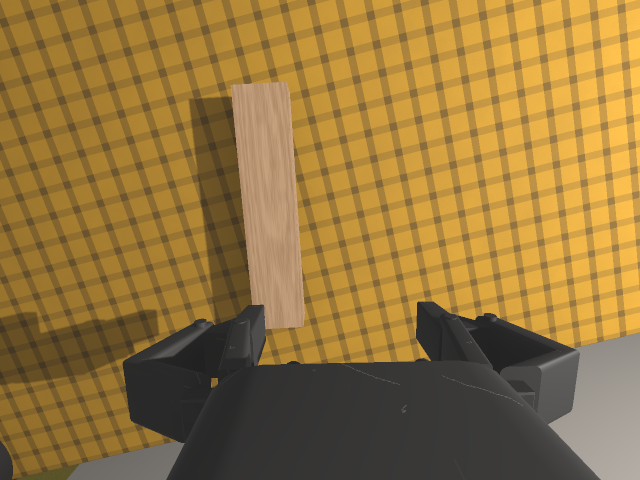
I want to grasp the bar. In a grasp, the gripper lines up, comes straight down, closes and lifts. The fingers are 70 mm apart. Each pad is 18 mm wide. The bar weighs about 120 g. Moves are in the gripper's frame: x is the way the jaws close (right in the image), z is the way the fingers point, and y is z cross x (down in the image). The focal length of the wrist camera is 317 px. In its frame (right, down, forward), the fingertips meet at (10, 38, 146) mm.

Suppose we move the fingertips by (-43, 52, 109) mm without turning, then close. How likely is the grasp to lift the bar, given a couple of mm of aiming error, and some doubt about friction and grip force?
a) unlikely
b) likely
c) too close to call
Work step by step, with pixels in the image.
Open fingertips: (237, 326) and (321, 324)
Their height above the table: 16 mm
Way in: clear.
The fingers overlap it by 11 mm from their tips.
Width at the pads: 38 mm
Once gripped, the pads press on it head-on.
Weight: about 120 g
Center of mass: (272, 212), 89 mm horizontally from the middle of where it's gripped
The pads can hold that.
Answer: b

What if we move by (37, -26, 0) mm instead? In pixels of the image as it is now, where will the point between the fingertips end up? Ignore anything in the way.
(422, 264)

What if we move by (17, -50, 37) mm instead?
(367, 207)

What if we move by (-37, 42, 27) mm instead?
(272, 372)

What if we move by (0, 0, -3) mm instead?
(341, 325)

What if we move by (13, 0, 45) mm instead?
(356, 289)

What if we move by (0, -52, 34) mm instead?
(335, 204)

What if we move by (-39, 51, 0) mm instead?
(261, 420)

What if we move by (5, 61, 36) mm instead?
(345, 390)
